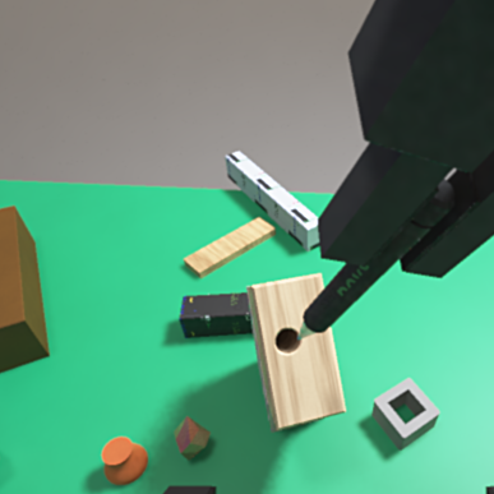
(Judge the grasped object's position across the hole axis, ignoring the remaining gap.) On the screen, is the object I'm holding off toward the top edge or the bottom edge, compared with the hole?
top

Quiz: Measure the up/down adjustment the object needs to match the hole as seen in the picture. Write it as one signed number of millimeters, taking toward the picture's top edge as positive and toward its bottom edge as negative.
-3.8 mm

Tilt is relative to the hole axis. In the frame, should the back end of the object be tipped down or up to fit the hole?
down

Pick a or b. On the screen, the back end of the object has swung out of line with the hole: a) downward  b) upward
b

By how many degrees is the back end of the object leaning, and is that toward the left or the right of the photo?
14°, toward the right.

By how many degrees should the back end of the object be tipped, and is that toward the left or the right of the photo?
14°, toward the left.
